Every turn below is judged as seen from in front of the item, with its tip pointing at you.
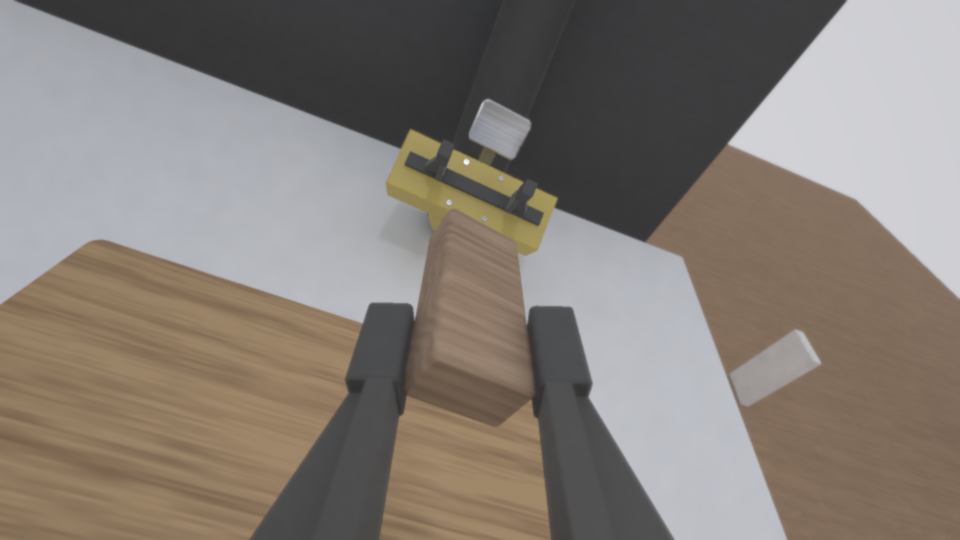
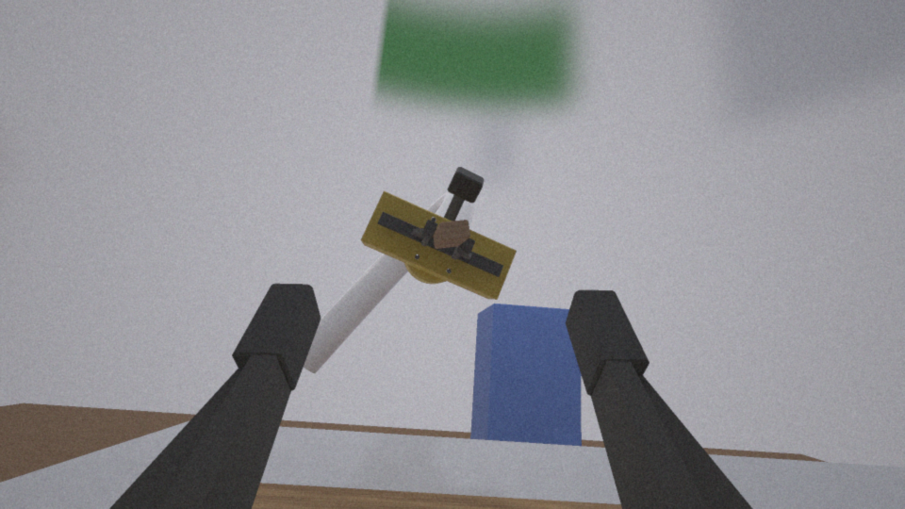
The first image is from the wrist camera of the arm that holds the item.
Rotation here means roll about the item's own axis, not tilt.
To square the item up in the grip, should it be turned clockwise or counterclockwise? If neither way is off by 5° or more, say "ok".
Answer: Clockwise
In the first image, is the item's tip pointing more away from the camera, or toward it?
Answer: Away
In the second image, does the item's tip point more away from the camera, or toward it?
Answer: Toward
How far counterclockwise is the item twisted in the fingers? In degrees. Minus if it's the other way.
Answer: 31
